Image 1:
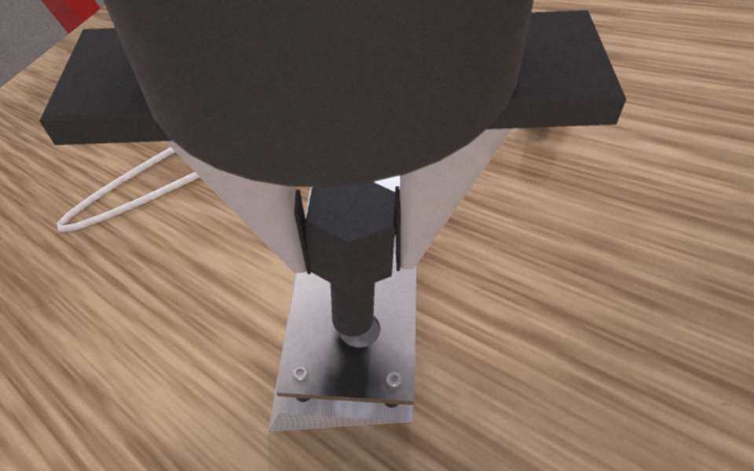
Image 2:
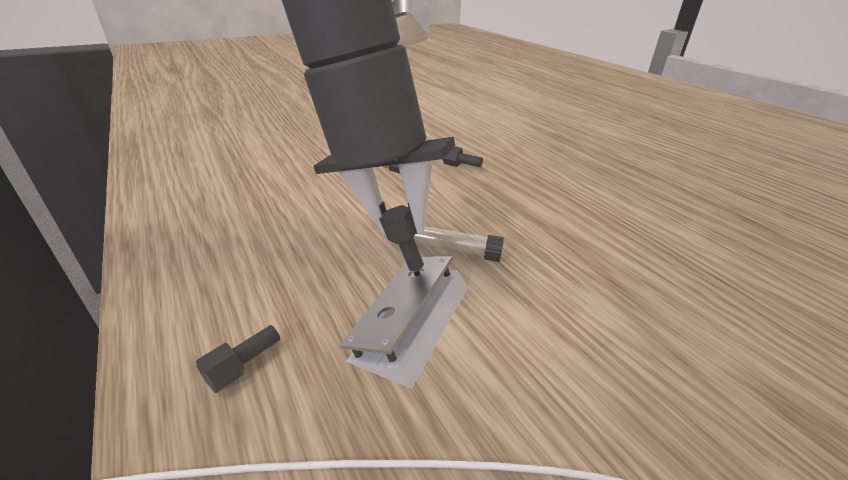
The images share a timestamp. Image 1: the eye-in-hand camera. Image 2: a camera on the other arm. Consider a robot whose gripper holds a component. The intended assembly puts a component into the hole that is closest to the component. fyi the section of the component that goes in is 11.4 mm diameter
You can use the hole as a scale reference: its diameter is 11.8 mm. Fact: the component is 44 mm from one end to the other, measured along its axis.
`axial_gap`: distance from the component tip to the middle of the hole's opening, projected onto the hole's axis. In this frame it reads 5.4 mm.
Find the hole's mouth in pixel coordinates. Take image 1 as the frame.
(359, 328)
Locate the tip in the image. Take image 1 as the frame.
(352, 318)
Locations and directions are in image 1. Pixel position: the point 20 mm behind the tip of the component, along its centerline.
(352, 273)
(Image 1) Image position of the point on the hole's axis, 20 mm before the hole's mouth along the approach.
(360, 289)
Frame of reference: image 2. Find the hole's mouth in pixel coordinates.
(416, 272)
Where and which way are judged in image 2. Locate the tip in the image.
(416, 266)
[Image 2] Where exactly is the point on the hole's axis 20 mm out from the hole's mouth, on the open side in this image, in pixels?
(407, 248)
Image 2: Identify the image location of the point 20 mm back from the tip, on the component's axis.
(406, 242)
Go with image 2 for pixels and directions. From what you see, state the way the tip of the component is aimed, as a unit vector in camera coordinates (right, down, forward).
[0.31, 0.82, 0.48]
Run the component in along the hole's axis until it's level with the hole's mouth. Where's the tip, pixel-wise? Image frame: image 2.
(418, 272)
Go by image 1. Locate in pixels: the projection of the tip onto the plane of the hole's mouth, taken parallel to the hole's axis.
(352, 328)
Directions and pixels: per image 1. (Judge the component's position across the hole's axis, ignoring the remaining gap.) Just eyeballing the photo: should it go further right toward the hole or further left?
It should go further right.
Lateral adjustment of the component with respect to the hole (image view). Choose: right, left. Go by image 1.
Right
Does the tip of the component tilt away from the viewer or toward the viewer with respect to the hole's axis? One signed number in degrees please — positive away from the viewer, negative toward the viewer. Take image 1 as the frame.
-4
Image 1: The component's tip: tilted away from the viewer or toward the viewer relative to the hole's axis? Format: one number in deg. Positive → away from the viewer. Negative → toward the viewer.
-4
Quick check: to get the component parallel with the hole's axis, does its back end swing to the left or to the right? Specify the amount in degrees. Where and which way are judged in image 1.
0°
